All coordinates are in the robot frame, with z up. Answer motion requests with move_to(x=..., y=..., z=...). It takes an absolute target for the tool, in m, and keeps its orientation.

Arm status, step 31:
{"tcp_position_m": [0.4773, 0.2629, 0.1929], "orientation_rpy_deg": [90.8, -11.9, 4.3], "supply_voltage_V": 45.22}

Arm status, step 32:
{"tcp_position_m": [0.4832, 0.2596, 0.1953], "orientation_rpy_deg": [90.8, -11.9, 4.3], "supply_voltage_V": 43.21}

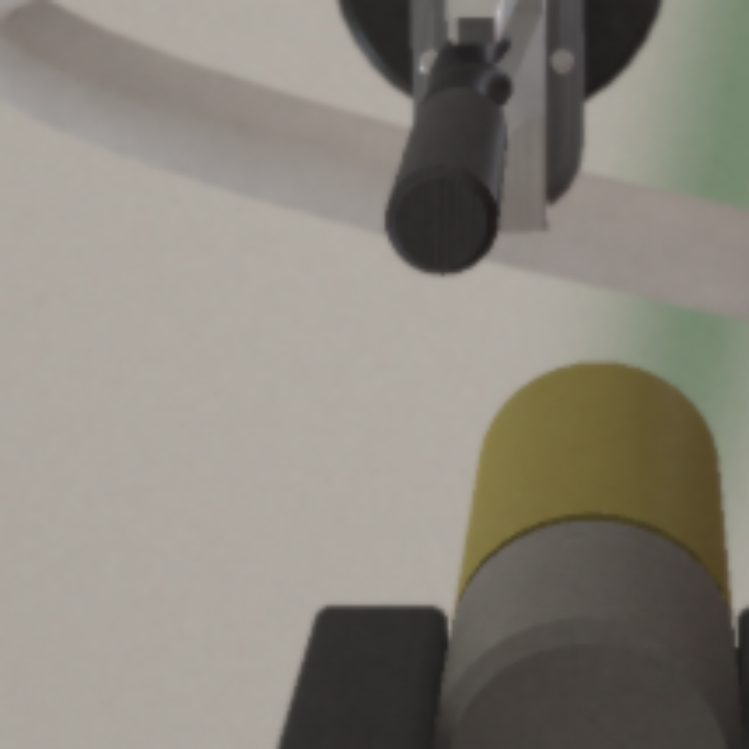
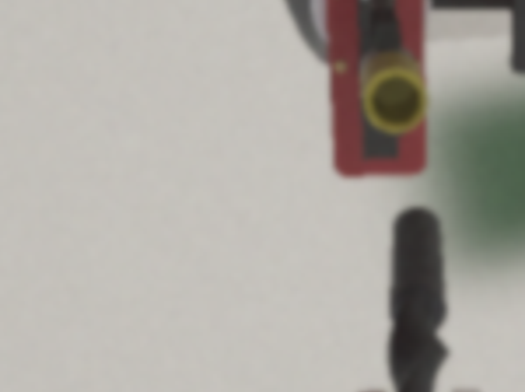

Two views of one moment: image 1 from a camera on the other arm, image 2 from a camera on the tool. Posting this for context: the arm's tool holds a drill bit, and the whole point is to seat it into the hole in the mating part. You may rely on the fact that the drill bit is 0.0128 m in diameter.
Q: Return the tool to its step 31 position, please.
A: move_to(x=0.4773, y=0.2629, z=0.1929)
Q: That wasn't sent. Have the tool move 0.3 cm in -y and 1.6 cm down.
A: move_to(x=0.4832, y=0.2566, z=0.1793)
